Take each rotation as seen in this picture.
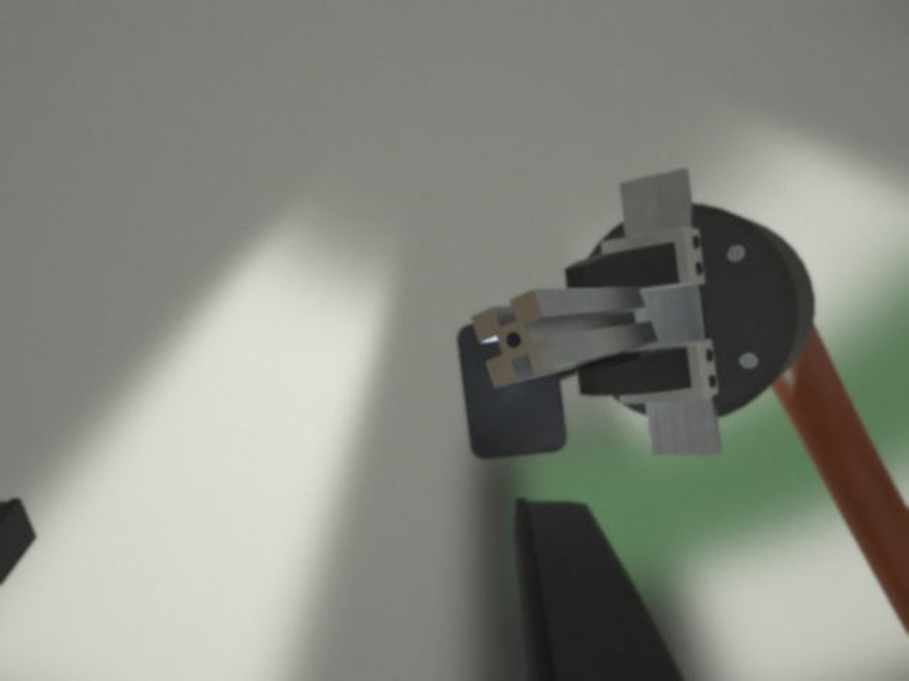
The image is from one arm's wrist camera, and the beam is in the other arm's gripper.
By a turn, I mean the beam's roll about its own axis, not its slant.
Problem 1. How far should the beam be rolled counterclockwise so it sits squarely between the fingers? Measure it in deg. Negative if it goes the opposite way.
-14
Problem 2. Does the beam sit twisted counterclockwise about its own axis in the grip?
Yes
